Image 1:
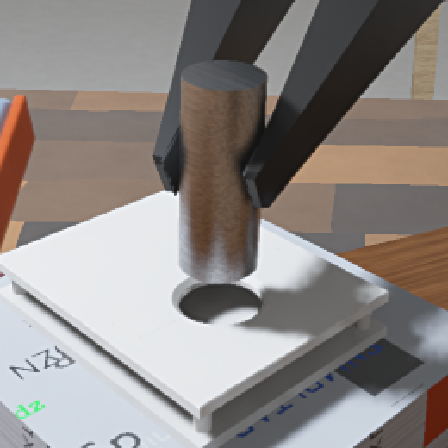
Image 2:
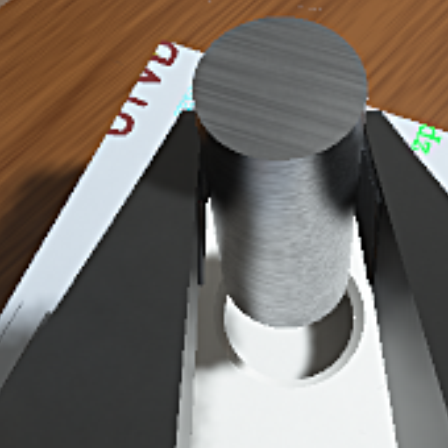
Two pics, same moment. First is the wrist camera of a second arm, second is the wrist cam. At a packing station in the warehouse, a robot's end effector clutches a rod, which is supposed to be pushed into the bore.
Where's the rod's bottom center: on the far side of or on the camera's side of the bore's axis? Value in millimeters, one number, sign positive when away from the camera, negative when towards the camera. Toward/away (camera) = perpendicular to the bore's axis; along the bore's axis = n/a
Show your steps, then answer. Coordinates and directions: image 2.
Image 2: bottom at [285, 266], bore at [288, 311]
Image 1: bottom at [218, 260], bore at [220, 296]
Let g be the gap along the axis, d the offset away from image 2's camera, and s the offset to the right in image 2
s ≈ -1.1 mm
In image 2 it looks 8.0 mm out along the axis: 0.36 g + 0.93 d + 0.01 s = 8.0
In image 1 it looks 10.1 mm out along the axis: 0.84 g - 0.47 d + 0.27 s = 10.1
Solving: g = 14.1 mm, d = 3.1 mm
So: 3.1
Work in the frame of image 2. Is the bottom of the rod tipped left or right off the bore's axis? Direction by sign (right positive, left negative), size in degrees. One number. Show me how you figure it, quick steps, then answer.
Bottom at [285, 266]
50 mm back along its center line: [280, 119]
If it were straight, that would be at [292, 119]
The difference has a component of 12.0 px left
At about 7.04 px/mm, that's 12.0 / 7.04 = 1.7 mm
Its top leans asin(1.7 / 50) = 2° that way, so its bottom points right
So: 2
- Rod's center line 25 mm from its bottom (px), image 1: [221, 184]
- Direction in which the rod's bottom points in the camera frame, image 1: [-0.06, 0.94, 0.33]
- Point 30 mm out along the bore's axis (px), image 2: [292, 244]
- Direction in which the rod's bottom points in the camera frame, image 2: [0.06, 0.60, 0.80]
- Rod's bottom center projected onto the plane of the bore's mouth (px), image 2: [283, 295]
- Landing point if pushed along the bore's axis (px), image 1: [218, 302]
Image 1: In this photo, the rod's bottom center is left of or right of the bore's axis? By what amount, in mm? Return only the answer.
0.6 mm left
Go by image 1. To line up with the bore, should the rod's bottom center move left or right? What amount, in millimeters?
0.6 mm right
